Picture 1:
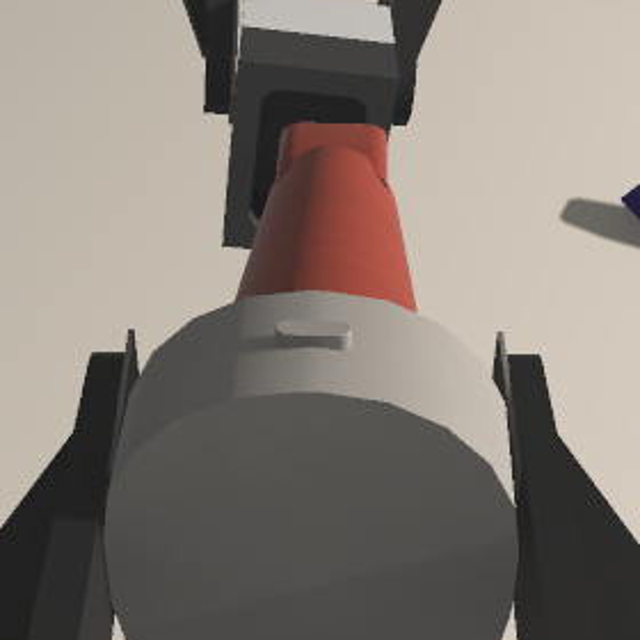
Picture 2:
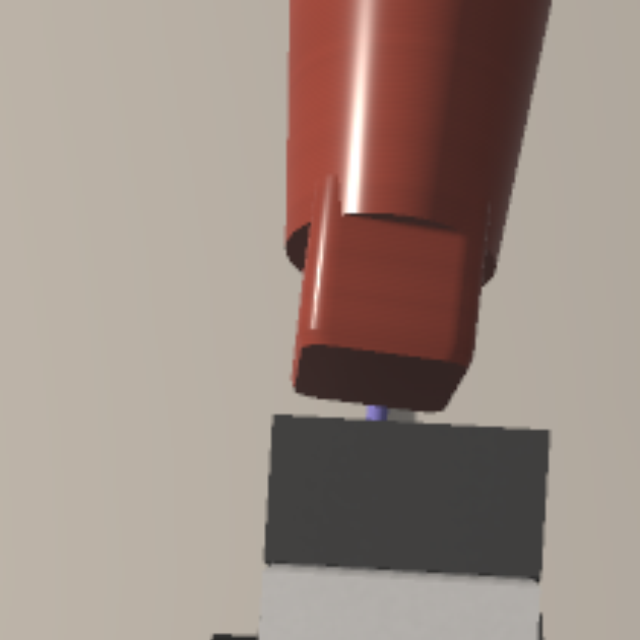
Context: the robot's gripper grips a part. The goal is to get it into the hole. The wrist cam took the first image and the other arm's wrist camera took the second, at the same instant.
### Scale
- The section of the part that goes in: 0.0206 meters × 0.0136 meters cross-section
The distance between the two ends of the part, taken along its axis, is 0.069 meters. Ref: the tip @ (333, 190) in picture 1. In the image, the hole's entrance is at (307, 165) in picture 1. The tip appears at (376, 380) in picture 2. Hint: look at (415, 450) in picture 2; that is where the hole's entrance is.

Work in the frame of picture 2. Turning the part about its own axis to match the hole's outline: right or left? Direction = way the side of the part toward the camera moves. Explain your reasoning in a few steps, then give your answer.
Across its tip, its midline runs from (297, 370) to (455, 391)
Matched to the hole, that would run from (297, 372) to (456, 389)
So it's rolled about 7° right
Answer: Left
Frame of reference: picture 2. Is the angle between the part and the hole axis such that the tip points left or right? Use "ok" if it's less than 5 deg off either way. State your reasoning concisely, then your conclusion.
Tip at (376, 380)
20 mm back along its center line: (404, 137)
If it were straight, that would be at (392, 133)
The difference has a component of 12.1 px right
At about 12.36 px/mm, that's 12.1 / 12.36 = 1.0 mm
Its back end leans asin(1.0 / 20) = 3° that way, so its tip points left
Answer: ok
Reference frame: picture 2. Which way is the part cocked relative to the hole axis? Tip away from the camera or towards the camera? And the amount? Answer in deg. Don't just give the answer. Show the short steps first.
Tip at (376, 380)
20 mm back along its center line: (404, 137)
If it were straight, that would be at (392, 133)
The difference has a component of 2.8 px away from the camera
At about 3.93 px/mm, that's 2.8 / 3.93 = 0.7 mm
Its back end leans asin(0.7 / 20) = 2° that way, so its tip points towards the camera
Answer: Towards, 2 deg
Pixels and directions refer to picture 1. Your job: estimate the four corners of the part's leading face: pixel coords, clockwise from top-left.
(283, 122), (385, 124), (380, 255), (285, 252)
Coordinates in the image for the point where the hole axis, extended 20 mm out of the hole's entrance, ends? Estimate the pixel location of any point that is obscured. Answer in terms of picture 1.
(308, 245)
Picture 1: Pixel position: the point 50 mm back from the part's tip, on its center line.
(318, 443)
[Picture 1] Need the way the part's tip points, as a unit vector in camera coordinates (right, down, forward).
[0.03, -0.65, 0.76]
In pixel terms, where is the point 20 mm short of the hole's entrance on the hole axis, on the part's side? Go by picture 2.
(431, 203)
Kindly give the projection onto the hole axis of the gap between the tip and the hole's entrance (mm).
5.5 mm
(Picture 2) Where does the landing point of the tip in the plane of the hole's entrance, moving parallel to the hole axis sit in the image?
(372, 448)
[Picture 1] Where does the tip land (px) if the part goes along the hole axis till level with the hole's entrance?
(332, 170)
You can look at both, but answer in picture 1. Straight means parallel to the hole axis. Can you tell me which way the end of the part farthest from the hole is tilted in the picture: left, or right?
Left
